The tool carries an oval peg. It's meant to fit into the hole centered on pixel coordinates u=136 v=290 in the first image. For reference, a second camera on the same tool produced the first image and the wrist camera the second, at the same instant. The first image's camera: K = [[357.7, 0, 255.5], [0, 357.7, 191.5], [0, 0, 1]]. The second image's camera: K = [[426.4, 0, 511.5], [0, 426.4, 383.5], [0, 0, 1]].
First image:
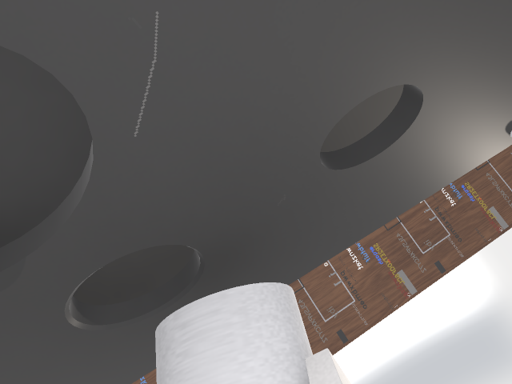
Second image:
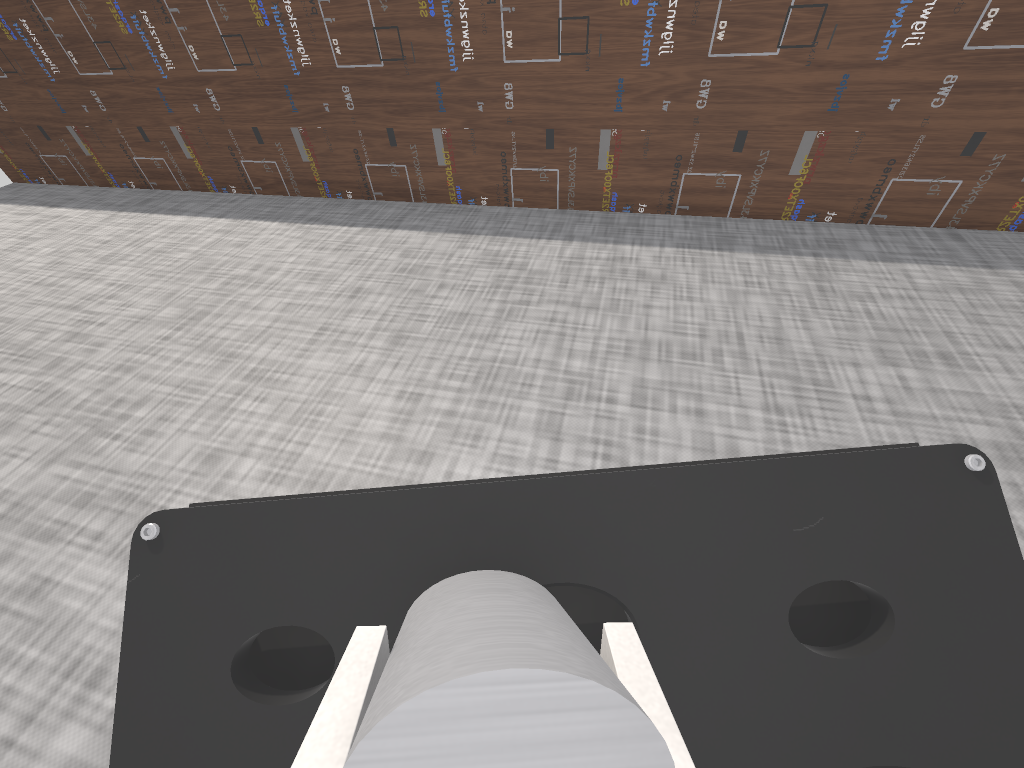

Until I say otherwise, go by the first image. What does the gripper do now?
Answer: Swing the oval peg's back end 6 degrees to the right and 5 degrees nearer to the camera, pivoting on its leading end. Twist it 4 degrees anticlockwise, as seen from its back end. Move the oval peg 20.1 mm to the left and 2.3 mm further from the camera. Then slide it straight in.
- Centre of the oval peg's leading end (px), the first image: (224, 315)
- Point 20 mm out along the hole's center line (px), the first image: (144, 365)
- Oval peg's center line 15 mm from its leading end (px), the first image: (234, 380)
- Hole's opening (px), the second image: (561, 641)
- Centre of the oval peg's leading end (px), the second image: (485, 627)
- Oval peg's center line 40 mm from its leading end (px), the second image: (500, 725)
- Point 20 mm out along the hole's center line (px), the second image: (570, 678)
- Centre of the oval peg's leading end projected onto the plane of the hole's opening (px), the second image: (489, 607)
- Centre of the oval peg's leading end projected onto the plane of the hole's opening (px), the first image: (210, 267)
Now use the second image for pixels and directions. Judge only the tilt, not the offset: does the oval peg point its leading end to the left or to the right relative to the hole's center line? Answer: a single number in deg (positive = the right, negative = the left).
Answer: -8
